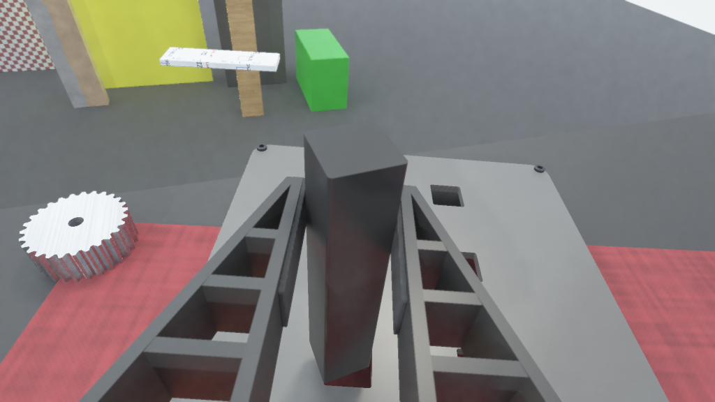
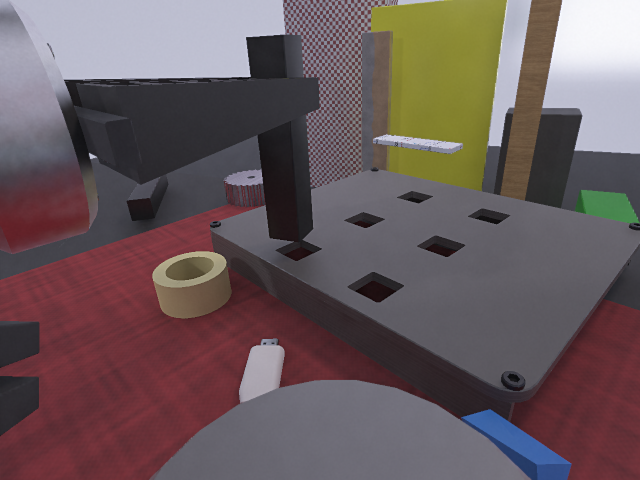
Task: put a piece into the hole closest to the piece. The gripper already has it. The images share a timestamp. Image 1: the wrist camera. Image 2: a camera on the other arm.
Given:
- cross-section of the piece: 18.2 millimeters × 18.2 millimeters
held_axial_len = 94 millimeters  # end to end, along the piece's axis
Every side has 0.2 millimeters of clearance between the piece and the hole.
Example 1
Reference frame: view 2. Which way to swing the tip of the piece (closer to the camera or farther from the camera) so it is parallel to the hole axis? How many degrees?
0°

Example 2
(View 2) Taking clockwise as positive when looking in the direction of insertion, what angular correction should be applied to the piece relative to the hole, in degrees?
24°

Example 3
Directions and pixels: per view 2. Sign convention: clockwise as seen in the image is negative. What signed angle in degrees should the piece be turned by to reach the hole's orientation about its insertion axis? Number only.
-24

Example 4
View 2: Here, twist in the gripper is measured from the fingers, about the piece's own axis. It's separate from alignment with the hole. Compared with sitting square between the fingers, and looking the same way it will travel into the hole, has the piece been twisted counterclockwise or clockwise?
counterclockwise

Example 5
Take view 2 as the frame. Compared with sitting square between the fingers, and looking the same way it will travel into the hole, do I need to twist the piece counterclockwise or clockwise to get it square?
clockwise

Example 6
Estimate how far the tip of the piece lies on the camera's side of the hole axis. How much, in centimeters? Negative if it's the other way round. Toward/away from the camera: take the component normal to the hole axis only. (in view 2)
-0.3

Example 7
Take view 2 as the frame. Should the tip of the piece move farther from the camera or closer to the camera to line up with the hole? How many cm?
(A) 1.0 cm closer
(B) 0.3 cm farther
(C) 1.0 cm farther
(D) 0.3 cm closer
D

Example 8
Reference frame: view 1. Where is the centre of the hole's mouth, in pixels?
[348, 362]

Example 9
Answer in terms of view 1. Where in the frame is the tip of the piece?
[338, 352]

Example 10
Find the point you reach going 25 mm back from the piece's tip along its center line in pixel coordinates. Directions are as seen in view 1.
[341, 317]

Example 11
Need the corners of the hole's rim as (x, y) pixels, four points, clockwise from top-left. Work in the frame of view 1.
[327, 339], [372, 342], [371, 388], [322, 385]

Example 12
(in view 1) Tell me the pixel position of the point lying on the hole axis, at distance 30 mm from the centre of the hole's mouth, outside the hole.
[353, 322]

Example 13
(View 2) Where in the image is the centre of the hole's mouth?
[298, 249]

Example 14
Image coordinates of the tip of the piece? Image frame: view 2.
[291, 233]

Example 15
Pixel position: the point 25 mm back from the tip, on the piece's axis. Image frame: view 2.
[287, 188]

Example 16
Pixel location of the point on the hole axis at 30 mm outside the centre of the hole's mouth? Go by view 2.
[294, 197]

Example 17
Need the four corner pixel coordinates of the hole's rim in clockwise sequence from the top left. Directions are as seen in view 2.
[274, 250], [300, 238], [322, 248], [296, 261]

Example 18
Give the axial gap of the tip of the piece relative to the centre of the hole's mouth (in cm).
0.9

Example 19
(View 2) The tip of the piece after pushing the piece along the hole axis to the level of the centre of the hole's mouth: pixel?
[293, 247]

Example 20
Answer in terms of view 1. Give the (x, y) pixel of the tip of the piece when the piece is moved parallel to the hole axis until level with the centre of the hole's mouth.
[338, 363]
